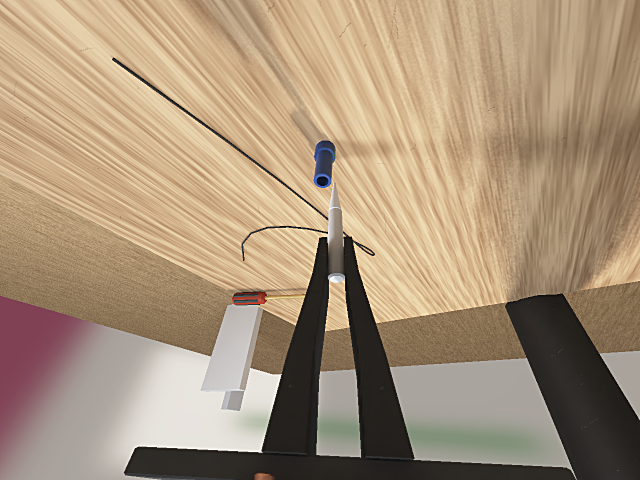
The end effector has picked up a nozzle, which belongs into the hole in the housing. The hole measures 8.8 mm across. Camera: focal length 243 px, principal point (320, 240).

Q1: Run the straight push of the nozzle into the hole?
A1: No. Tilt the nozzle's back end 2° left, pivoting on its leading end. Move the nozzle 8.7 mm left and 0.9 mm away from the camera. Then push it straight in.

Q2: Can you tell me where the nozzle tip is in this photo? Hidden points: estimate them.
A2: (334, 183)

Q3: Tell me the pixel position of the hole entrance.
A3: (322, 181)

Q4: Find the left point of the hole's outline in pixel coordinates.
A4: (316, 180)

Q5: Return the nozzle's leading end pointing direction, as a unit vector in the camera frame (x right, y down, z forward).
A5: [0.03, -0.77, 0.64]

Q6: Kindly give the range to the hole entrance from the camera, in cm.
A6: 18.0 cm

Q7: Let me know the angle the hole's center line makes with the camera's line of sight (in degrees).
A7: 38

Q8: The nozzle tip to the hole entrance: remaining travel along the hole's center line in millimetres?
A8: 2.3 mm

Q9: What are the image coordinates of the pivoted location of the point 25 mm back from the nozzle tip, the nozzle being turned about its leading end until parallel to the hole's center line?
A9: (333, 207)
